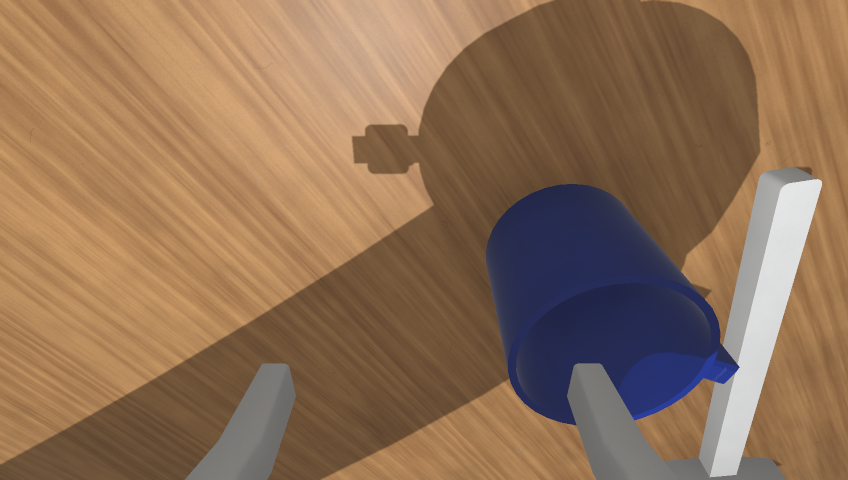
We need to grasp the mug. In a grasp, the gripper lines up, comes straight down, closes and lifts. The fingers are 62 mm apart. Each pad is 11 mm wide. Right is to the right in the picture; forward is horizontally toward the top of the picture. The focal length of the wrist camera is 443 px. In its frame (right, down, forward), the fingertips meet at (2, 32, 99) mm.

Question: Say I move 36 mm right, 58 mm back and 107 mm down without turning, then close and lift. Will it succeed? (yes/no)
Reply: yes

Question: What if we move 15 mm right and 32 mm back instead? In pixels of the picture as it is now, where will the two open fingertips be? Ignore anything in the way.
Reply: (367, 466) and (606, 467)

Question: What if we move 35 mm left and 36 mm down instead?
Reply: (207, 285) and (417, 284)
